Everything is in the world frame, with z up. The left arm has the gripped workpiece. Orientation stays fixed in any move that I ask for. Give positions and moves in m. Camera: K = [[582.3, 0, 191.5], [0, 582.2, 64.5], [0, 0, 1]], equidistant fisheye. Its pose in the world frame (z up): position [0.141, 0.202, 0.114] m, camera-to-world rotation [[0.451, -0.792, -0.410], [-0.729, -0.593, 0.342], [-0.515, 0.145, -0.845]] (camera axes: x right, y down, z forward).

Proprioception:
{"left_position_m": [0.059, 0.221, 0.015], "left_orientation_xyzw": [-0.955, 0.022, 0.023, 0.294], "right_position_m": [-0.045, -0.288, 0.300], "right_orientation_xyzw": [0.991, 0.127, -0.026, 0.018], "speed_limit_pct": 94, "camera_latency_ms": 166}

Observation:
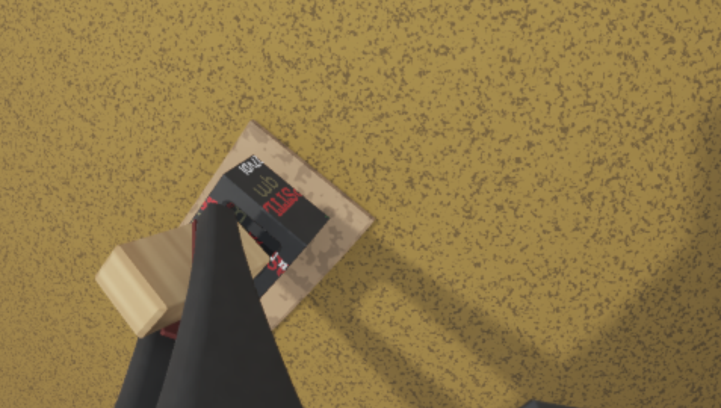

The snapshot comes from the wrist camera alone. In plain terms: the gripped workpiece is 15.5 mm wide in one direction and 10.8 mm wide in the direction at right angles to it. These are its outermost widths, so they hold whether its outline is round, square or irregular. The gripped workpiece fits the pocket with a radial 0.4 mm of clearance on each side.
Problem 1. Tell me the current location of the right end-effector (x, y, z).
[-0.045, -0.288, 0.300]
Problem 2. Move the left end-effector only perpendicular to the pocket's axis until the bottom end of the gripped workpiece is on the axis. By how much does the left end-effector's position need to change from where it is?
[0.000, 0.001, 0.000]
